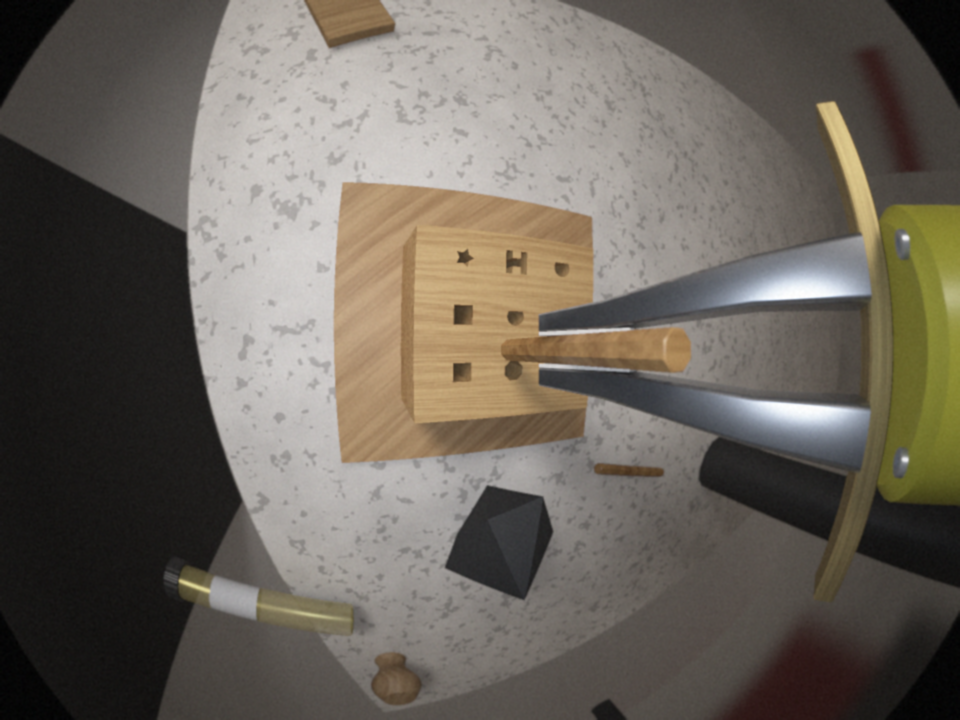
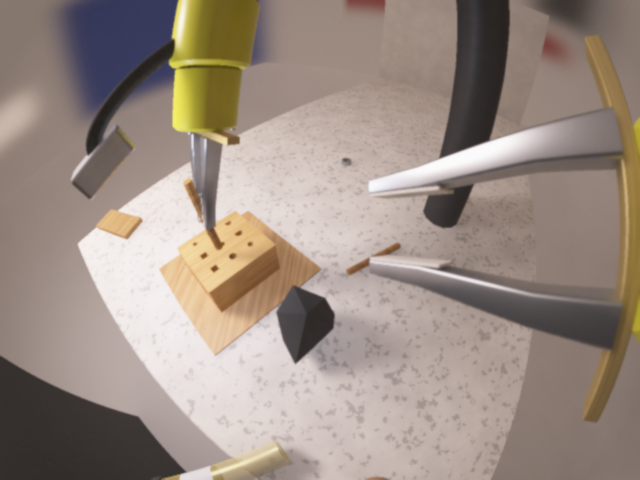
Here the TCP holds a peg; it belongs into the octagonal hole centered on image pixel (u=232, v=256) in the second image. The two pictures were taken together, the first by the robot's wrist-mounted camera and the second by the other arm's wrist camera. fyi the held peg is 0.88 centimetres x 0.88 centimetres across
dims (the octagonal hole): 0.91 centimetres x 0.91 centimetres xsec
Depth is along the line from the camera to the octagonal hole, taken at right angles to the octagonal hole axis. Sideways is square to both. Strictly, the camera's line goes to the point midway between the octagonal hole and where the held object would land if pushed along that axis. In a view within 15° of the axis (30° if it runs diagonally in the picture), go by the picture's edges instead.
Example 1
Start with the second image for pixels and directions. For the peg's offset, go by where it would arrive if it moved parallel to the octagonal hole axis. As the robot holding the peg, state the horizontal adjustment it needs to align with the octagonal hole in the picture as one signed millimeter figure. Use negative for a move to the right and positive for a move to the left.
-10.8 mm
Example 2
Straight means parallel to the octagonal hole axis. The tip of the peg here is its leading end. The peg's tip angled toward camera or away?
toward
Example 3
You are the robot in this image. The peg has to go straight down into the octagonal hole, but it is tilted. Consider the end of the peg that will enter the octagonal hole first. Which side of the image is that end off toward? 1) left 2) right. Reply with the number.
2
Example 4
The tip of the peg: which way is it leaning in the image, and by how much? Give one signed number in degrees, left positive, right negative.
-5°
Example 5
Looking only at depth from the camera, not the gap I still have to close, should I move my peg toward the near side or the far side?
Toward the near side.
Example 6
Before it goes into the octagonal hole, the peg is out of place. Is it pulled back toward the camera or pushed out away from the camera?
Pushed out
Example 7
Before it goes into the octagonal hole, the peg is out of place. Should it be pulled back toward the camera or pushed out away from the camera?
Pulled back
